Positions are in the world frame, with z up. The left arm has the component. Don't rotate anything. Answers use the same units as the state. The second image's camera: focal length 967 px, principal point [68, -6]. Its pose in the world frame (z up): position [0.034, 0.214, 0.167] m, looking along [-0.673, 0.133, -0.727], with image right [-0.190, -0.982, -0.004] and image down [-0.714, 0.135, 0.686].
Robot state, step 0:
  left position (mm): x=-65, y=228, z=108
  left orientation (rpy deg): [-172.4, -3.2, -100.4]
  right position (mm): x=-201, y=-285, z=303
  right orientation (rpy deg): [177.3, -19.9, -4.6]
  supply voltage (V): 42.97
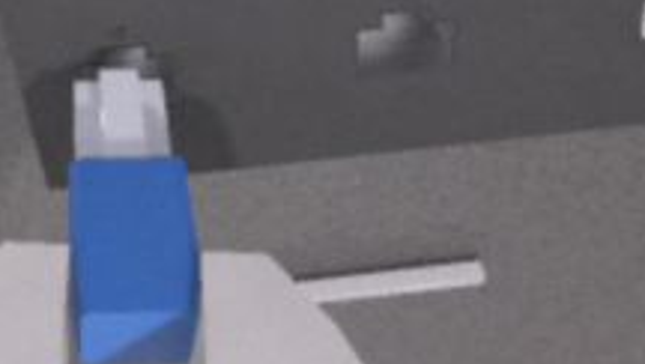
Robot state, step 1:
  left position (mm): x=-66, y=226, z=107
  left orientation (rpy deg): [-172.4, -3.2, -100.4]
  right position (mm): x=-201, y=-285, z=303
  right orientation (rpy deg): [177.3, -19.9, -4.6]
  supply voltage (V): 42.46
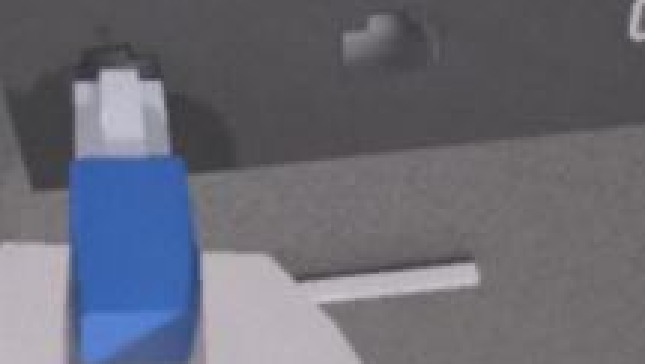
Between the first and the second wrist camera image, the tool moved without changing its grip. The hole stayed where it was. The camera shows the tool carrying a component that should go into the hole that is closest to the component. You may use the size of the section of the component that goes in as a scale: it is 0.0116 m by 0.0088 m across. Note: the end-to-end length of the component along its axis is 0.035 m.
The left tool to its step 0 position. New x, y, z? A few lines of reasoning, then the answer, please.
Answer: Now at x=-66, y=226, z=107
Move by x=1, y=2, z=1
x: -66 + 1 = -65
y: 226 + 2 = 228
z: 107 + 1 = 108
Answer: x=-65, y=228, z=108
